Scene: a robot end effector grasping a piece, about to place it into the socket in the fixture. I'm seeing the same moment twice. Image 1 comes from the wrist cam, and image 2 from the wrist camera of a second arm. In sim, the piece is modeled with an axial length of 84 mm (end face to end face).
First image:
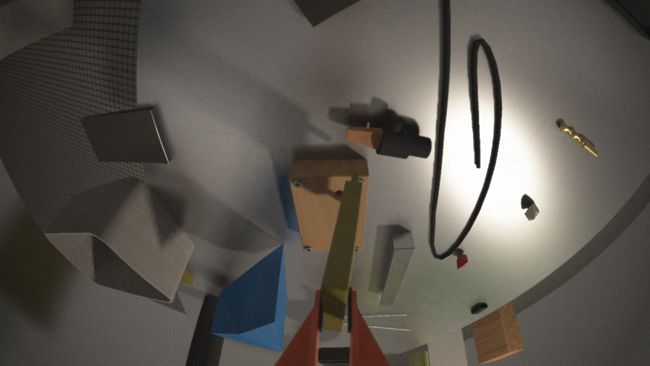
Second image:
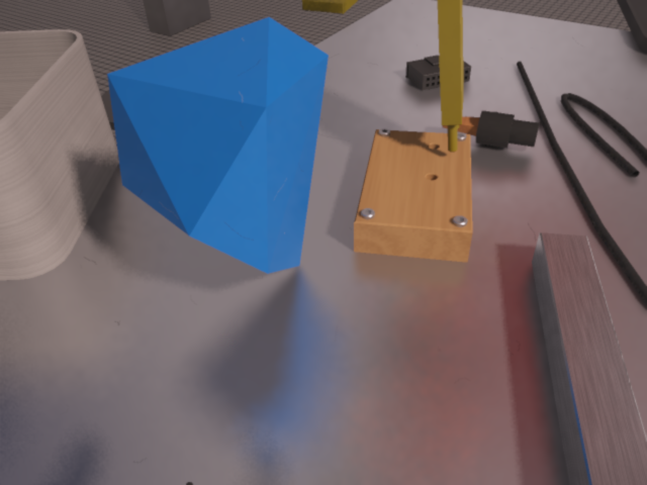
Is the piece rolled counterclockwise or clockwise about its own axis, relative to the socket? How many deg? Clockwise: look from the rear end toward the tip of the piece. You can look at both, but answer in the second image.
clockwise, 2°
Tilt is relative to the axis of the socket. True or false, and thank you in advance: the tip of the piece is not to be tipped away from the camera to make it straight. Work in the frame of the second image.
False
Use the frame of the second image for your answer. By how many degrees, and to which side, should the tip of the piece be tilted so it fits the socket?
8° to the left
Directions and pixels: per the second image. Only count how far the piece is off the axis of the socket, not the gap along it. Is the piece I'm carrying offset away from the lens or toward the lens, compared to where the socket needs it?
It's offset away from the lens.
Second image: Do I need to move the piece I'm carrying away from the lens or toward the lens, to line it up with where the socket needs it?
I need to move it toward the lens.
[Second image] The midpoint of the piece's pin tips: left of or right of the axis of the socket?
right
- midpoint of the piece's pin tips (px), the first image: (354, 194)
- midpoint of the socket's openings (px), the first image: (339, 208)
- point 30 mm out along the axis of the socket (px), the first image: (339, 243)
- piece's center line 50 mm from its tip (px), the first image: (344, 253)
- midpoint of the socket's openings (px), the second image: (432, 160)
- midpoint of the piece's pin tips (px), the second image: (453, 139)
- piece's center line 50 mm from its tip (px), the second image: (451, 41)
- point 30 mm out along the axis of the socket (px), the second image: (438, 106)
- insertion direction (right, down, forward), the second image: [0.04, 0.76, 0.64]
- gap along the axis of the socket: 3.3 mm
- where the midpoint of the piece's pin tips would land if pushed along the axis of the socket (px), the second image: (453, 144)
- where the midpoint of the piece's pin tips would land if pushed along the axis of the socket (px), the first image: (354, 190)
